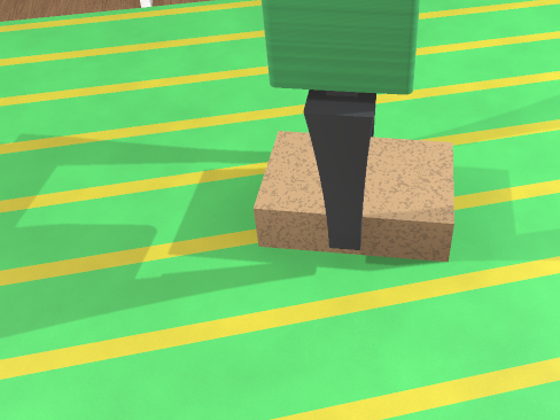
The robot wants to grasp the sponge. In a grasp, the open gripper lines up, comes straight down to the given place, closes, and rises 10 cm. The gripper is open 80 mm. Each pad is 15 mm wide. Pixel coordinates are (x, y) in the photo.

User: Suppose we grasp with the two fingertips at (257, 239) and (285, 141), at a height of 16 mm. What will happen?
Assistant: It's held firmly, and lifts cleanly.
